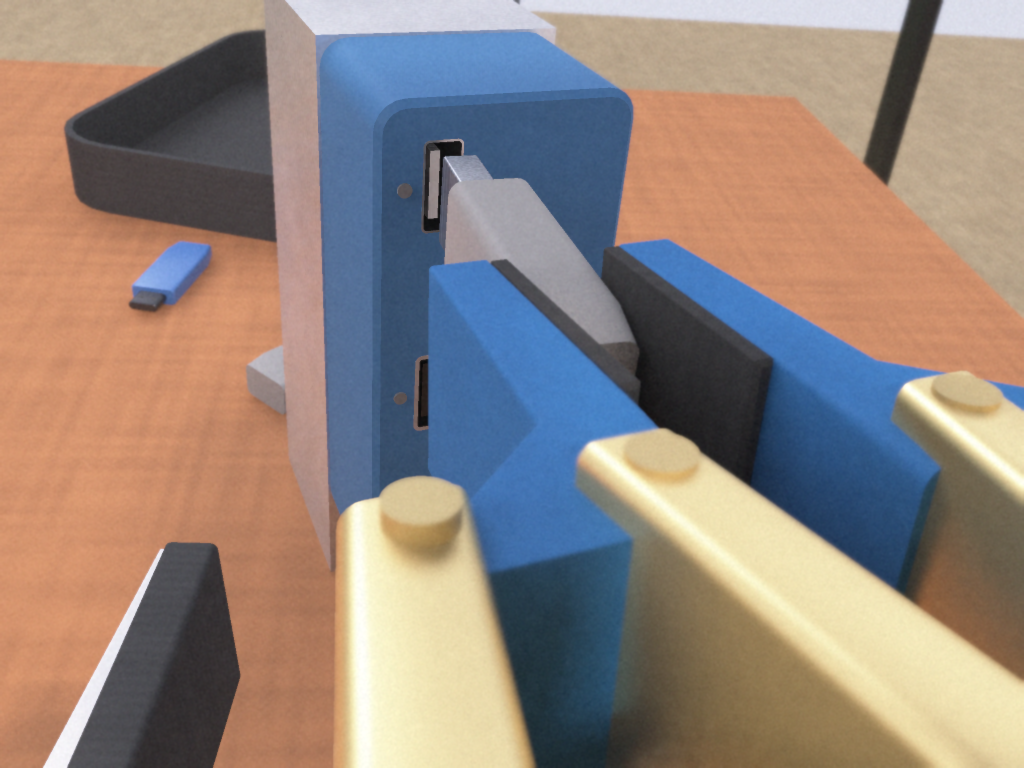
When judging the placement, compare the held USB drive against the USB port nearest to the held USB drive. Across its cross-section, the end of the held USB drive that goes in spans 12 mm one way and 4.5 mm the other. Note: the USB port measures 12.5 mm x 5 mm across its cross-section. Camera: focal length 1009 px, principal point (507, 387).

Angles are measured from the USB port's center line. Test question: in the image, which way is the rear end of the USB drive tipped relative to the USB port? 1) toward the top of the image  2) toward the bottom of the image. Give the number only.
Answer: 2
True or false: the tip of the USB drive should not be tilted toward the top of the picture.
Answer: True
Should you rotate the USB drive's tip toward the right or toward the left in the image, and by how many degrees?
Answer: Toward the left, 5°
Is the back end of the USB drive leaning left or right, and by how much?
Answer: Left, 5°
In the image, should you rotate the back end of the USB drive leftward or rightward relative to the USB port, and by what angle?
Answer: Rightward, 5°
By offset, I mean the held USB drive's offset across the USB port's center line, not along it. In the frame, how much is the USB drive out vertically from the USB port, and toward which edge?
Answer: 0.7 mm, toward the top edge
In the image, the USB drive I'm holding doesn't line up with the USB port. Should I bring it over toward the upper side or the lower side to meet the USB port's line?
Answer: lower
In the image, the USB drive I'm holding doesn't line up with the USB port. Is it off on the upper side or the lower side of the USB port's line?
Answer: upper
